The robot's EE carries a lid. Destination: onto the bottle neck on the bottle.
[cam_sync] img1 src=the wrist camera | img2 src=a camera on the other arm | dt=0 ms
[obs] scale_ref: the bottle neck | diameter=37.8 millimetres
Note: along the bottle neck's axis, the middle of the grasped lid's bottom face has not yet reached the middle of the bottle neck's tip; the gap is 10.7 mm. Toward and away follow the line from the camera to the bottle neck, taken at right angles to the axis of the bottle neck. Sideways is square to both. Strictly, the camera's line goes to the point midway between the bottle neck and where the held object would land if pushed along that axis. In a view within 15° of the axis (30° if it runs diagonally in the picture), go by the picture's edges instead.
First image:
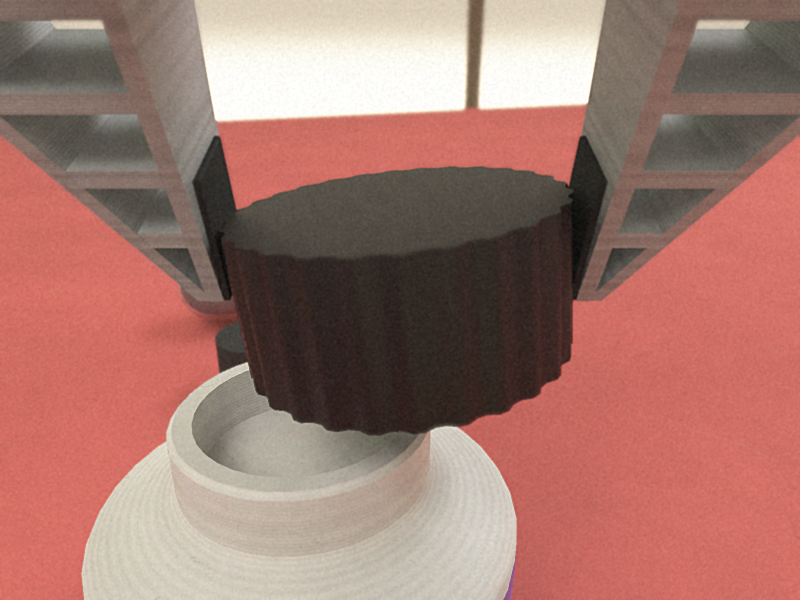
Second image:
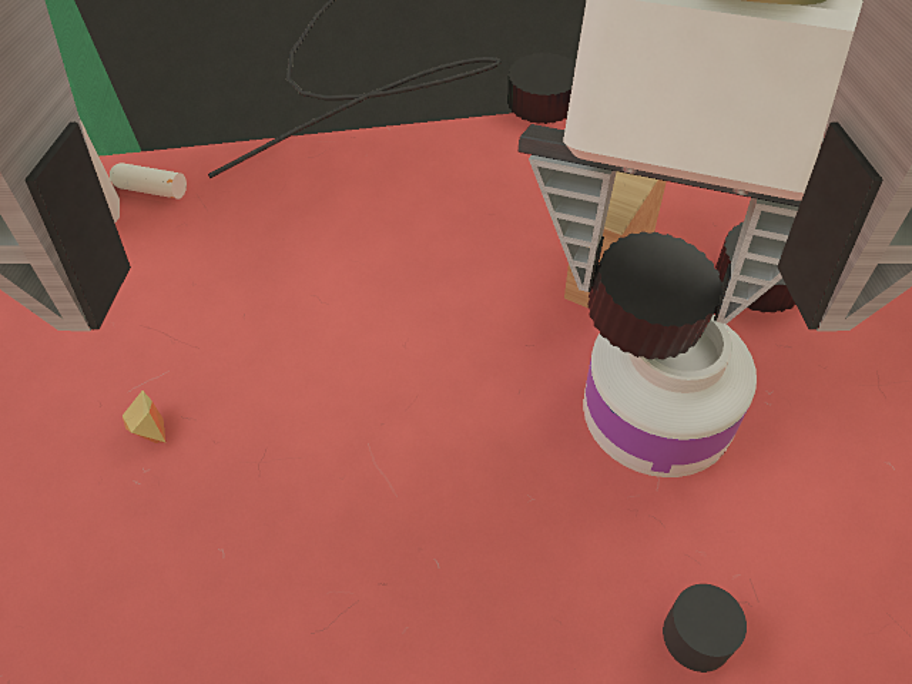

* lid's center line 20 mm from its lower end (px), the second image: (660, 277)
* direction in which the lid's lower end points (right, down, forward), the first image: [0.10, 0.92, 0.38]
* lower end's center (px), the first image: (409, 342)
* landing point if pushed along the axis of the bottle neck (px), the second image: (641, 328)
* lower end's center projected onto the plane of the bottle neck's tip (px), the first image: (409, 407)
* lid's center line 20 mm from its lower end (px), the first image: (394, 202)
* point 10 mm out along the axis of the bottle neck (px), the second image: (687, 322)
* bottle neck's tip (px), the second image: (682, 338)
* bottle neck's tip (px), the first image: (302, 408)
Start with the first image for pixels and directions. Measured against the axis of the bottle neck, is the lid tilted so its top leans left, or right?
left
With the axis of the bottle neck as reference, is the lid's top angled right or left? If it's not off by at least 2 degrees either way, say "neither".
left
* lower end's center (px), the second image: (645, 311)
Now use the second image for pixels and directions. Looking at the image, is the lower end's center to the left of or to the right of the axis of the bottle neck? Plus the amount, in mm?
left, 16 mm
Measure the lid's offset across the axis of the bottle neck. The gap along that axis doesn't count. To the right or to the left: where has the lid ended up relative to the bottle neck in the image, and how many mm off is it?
To the left, 16 mm
